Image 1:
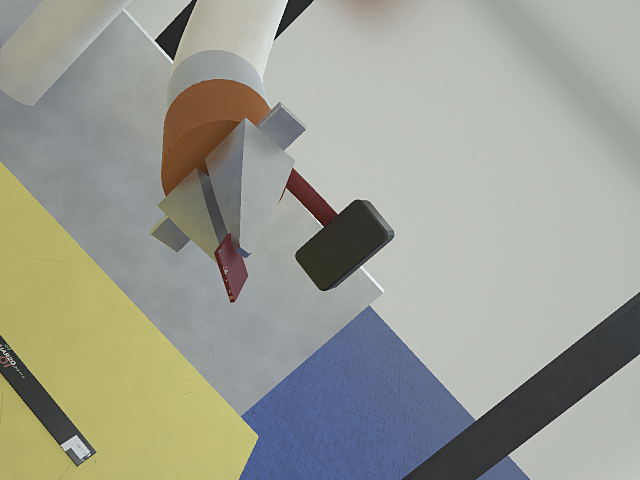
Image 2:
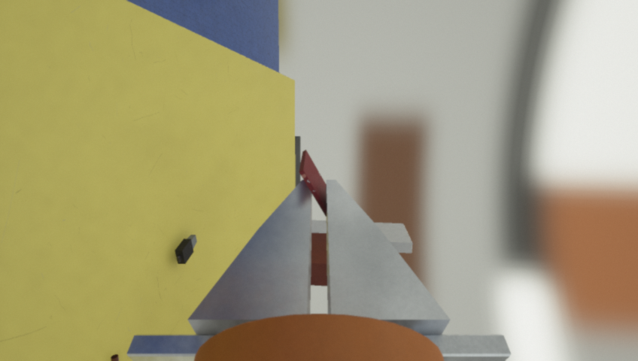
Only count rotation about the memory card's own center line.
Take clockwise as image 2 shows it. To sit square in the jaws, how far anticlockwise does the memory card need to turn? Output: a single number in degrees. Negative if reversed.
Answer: -28
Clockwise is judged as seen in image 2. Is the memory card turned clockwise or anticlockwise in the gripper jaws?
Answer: anticlockwise
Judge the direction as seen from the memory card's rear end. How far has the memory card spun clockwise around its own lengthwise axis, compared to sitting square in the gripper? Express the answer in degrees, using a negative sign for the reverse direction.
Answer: -28
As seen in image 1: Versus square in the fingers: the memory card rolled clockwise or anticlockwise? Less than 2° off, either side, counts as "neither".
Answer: clockwise
